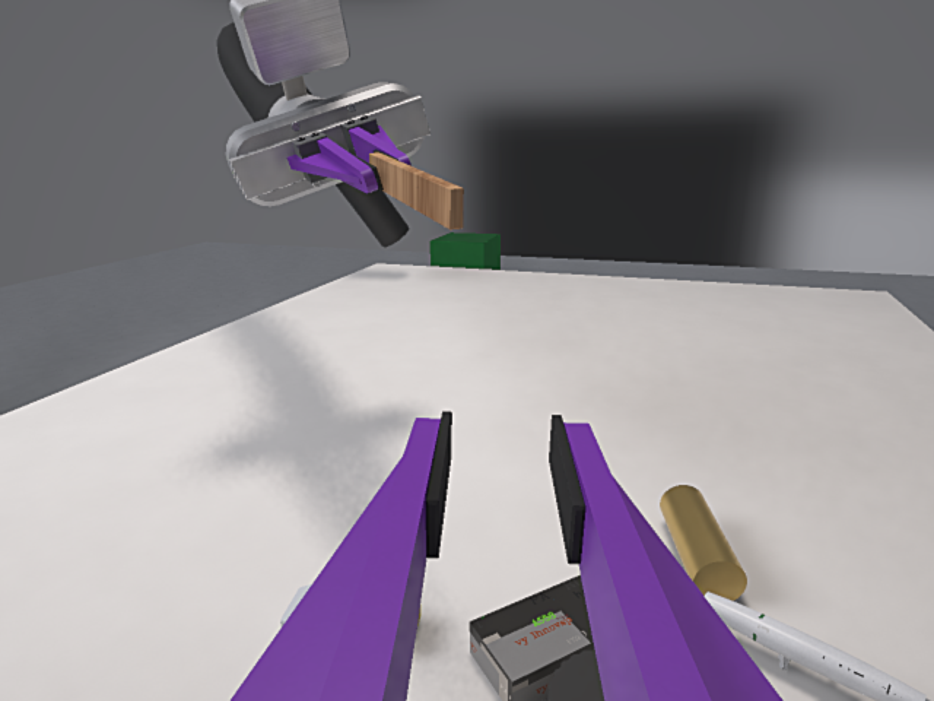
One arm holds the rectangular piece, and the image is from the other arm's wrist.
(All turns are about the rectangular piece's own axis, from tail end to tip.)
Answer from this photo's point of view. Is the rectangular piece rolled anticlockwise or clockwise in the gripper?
Clockwise
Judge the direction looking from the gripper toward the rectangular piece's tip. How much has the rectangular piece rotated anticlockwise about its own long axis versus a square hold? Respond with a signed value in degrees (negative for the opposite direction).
+16
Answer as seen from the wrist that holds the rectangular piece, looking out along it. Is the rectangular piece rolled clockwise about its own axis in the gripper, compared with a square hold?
No
